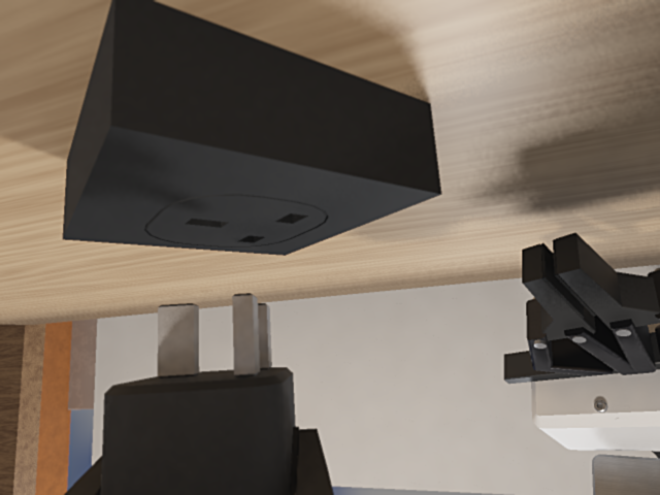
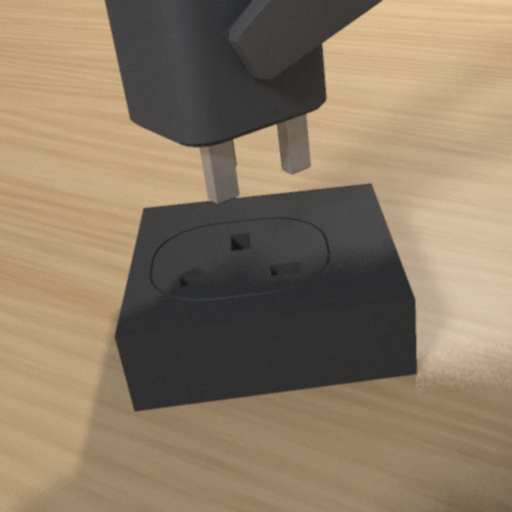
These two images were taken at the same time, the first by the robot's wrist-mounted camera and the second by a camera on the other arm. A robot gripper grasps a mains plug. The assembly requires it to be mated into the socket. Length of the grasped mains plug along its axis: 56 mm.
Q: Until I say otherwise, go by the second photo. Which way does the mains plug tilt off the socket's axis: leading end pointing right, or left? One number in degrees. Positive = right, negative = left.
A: 0
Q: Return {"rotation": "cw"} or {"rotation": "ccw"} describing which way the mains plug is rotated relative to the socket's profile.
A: {"rotation": "ccw"}
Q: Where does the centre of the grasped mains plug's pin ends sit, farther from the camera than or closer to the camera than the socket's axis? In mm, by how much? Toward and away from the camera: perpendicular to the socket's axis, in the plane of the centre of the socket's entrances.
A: 7.3 mm farther
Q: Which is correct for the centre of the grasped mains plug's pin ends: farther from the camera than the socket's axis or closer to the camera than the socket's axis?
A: Farther
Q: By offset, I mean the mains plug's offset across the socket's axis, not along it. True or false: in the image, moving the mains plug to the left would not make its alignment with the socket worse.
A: True
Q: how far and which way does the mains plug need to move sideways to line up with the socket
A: 2.6 mm left
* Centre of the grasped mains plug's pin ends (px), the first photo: (211, 302)
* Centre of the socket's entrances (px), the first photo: (236, 226)
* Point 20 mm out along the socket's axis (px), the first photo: (238, 306)
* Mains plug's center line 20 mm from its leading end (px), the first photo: (212, 394)
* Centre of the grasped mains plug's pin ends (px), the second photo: (239, 173)
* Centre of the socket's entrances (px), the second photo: (240, 255)
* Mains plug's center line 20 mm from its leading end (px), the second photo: (227, 96)
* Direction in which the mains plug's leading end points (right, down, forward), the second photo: [0.05, 0.86, 0.51]
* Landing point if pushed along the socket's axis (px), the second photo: (248, 240)
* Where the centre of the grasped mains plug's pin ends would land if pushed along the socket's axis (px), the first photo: (210, 220)
